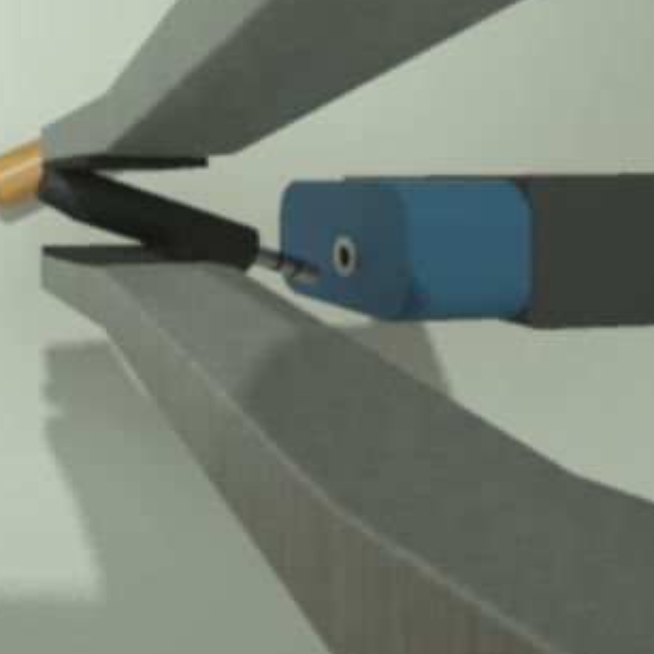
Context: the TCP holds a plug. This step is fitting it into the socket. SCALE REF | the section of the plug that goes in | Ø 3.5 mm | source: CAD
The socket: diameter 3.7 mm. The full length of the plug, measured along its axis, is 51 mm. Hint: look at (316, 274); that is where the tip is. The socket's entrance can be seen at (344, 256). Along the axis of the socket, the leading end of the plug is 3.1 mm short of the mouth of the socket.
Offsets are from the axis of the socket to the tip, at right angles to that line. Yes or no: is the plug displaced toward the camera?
No

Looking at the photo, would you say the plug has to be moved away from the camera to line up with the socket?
No

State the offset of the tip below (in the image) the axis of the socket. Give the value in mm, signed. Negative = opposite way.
2.9

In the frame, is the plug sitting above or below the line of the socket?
Below

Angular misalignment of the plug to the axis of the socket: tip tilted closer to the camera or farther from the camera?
farther

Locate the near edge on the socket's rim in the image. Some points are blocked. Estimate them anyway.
(350, 256)

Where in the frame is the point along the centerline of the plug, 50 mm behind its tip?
(46, 183)

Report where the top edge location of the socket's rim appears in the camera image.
(343, 245)

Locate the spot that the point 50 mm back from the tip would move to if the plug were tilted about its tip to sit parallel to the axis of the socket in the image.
(24, 281)

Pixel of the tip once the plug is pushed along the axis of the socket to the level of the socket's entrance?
(332, 274)
